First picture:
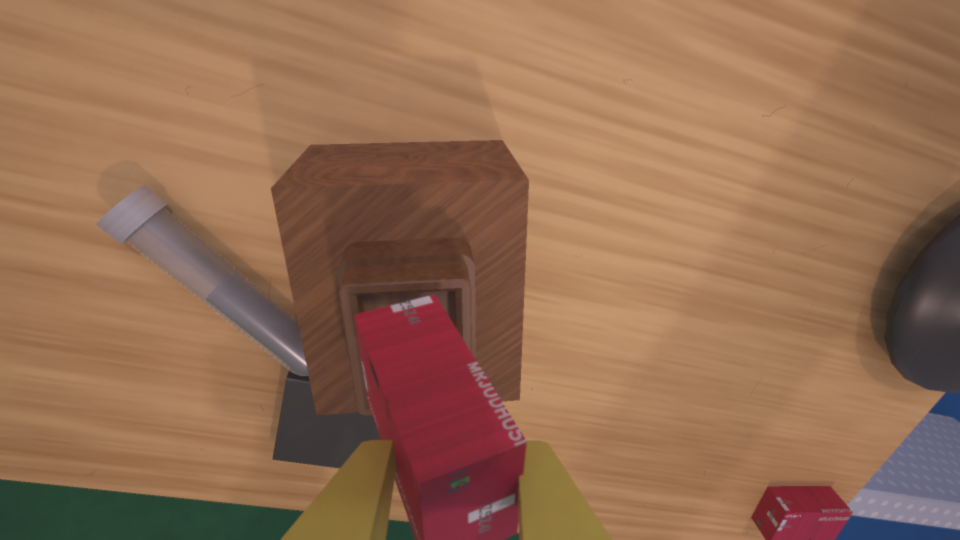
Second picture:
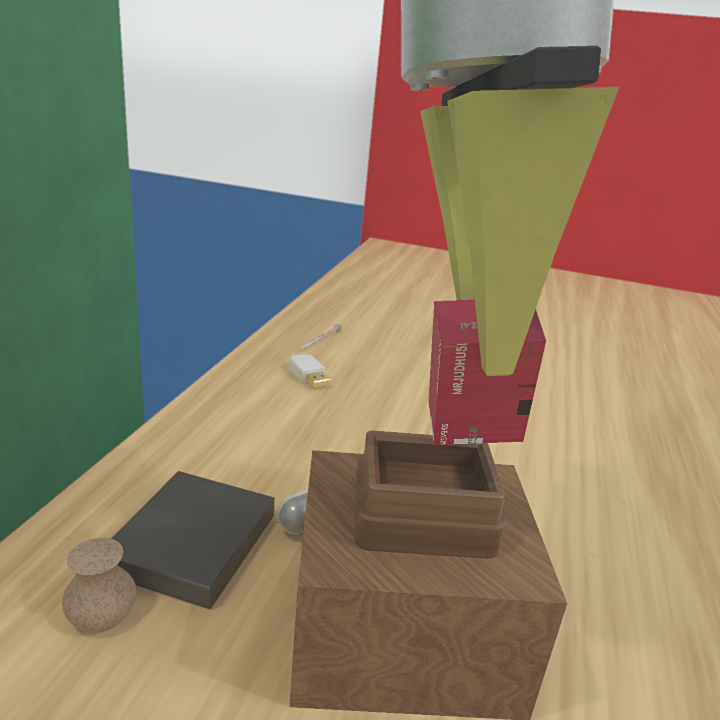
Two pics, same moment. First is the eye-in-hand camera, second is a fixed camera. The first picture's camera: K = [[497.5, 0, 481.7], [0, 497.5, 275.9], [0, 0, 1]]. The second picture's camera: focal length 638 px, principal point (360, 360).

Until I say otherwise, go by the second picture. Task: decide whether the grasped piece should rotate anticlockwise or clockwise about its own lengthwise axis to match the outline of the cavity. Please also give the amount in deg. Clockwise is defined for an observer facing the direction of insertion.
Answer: 1° clockwise
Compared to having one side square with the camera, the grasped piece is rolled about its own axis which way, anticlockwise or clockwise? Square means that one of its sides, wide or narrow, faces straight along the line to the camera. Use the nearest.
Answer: Anticlockwise
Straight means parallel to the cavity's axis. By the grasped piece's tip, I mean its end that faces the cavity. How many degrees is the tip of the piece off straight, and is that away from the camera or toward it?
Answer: 20°, away from the camera
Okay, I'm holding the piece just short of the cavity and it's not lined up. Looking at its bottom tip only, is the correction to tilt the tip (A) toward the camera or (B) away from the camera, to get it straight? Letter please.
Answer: A
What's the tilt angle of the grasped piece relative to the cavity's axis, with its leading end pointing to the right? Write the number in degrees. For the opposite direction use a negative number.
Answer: 3
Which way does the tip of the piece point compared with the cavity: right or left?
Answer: Right
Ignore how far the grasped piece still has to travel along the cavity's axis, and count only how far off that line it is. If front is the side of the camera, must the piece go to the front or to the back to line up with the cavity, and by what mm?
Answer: To the front, 4 mm.
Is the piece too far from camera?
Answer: Yes
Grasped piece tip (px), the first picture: (400, 351)
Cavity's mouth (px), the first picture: (410, 352)
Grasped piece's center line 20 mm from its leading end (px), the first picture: (428, 412)
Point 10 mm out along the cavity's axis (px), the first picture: (410, 375)
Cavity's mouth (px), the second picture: (431, 461)
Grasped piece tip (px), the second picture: (474, 421)
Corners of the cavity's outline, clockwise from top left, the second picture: (377, 436), (477, 443), (491, 488), (380, 480)
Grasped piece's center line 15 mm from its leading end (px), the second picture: (478, 389)
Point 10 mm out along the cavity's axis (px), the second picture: (436, 435)
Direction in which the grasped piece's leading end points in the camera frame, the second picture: [0.04, 0.72, 0.70]
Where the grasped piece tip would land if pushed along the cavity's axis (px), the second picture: (466, 461)
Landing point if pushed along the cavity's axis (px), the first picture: (402, 315)
